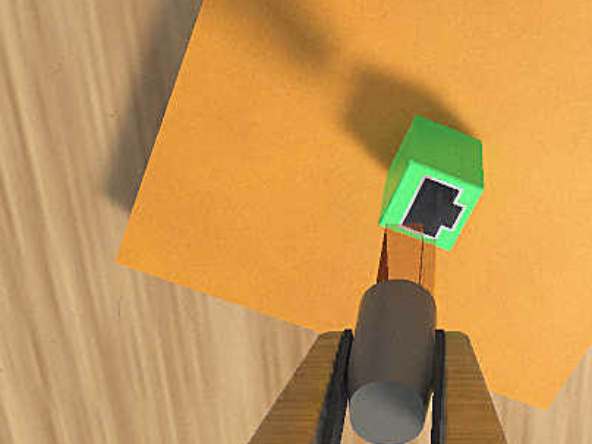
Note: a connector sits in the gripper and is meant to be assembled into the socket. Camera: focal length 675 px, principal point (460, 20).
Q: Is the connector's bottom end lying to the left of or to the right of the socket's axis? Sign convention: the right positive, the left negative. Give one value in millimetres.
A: -4
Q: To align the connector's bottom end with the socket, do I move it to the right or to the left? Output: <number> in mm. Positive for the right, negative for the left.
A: 4
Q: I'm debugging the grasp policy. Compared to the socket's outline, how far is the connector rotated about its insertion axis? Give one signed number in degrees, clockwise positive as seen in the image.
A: -24.4°
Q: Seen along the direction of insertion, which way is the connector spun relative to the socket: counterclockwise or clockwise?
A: It's spun counterclockwise.
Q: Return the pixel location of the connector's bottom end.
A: (405, 249)
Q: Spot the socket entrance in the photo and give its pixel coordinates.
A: (430, 207)
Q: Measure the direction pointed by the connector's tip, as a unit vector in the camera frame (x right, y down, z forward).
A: [0.00, -0.35, 0.94]
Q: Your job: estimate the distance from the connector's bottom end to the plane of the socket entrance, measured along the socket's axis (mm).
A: 13
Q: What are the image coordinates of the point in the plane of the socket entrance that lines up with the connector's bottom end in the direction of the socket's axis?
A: (410, 204)
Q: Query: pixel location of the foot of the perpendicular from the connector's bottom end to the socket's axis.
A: (427, 253)
